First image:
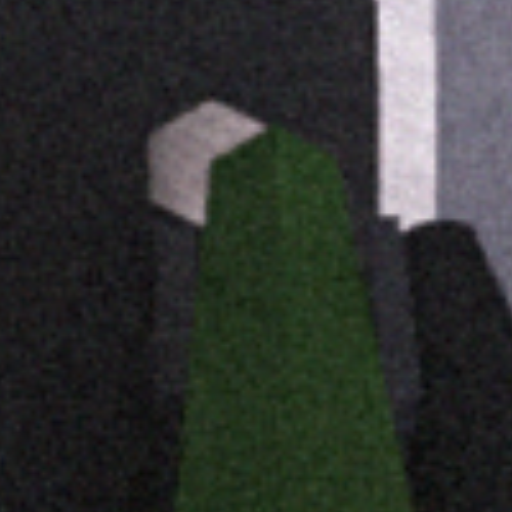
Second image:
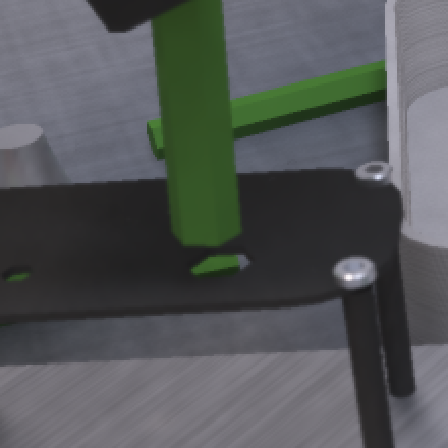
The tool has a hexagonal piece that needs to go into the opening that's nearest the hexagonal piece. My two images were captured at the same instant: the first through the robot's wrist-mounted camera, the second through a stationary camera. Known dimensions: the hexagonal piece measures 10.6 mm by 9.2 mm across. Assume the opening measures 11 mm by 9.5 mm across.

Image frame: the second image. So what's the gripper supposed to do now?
Tilt the hexagonal piece's tail end 5.0° to the left, pivoting on its tip. Move the hexagonal piece 1.2 mm to the right and 4.0 mm away from the viewer. Then slide it straight in.
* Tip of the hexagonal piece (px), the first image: [273, 194]
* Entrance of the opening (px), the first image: [212, 168]
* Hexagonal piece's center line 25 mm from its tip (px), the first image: [277, 269]
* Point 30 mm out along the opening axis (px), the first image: [226, 287]
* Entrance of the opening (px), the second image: [220, 261]
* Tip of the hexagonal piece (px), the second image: [206, 232]
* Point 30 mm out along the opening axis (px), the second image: [186, 83]
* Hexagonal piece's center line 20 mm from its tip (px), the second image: [195, 108]
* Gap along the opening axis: 7.5 mm
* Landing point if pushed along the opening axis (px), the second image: [214, 274]
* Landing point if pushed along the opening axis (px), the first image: [268, 168]
